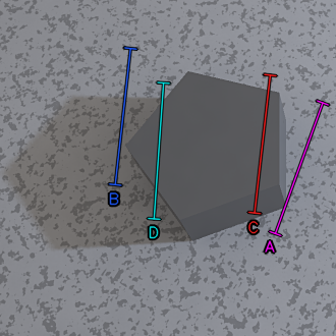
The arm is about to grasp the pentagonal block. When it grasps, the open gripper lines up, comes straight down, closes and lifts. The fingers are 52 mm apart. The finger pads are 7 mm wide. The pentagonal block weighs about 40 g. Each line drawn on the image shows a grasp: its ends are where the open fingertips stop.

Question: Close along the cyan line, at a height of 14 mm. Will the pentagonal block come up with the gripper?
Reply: No.
